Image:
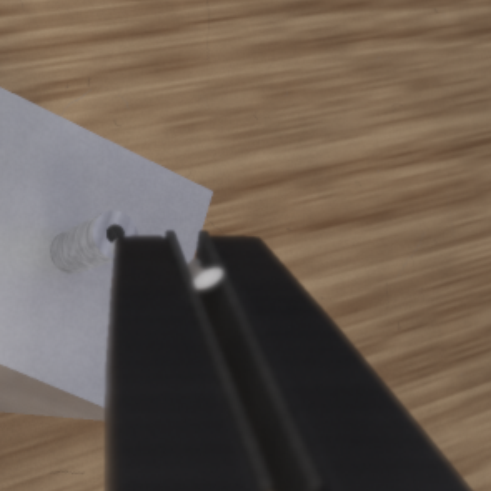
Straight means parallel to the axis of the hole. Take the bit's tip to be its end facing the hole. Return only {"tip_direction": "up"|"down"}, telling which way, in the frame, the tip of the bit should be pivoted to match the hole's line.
{"tip_direction": "down"}
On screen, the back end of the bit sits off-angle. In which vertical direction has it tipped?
Down
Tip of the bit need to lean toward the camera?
Yes
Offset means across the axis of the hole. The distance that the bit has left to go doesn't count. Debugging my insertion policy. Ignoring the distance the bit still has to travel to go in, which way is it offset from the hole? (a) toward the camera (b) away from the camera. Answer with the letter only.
a
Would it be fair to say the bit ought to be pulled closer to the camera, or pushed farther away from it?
pushed
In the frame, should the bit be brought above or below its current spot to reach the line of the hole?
Above
